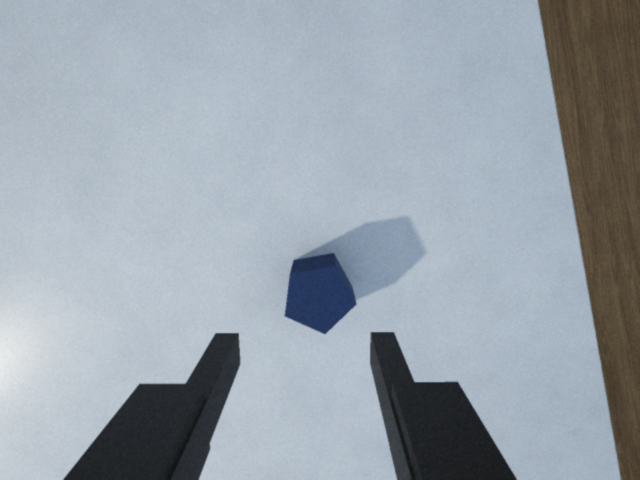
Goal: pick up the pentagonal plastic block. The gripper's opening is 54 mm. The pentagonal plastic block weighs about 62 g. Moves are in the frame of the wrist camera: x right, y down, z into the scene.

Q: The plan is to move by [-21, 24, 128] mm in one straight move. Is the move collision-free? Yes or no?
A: No

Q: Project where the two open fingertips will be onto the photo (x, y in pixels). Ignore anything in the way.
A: [248, 329] and [319, 329]
